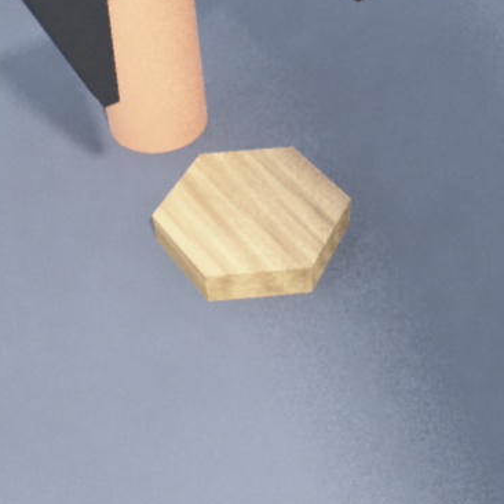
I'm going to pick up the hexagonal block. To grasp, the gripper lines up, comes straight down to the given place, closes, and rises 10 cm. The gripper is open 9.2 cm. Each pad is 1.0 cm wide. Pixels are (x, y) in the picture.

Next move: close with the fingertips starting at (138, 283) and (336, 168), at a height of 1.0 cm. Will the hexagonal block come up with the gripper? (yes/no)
yes
